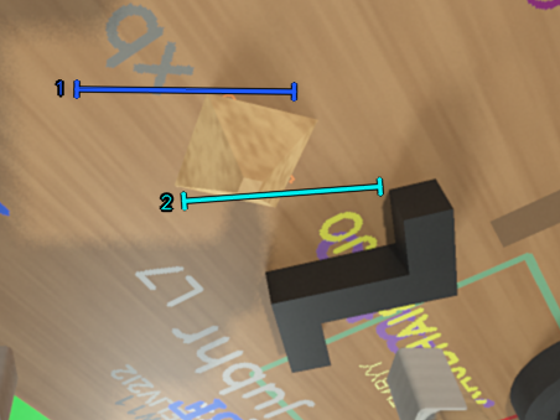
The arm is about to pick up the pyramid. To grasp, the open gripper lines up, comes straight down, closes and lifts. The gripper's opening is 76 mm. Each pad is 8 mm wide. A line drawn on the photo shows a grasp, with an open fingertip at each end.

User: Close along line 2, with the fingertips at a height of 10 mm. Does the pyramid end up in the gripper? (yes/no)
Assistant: no
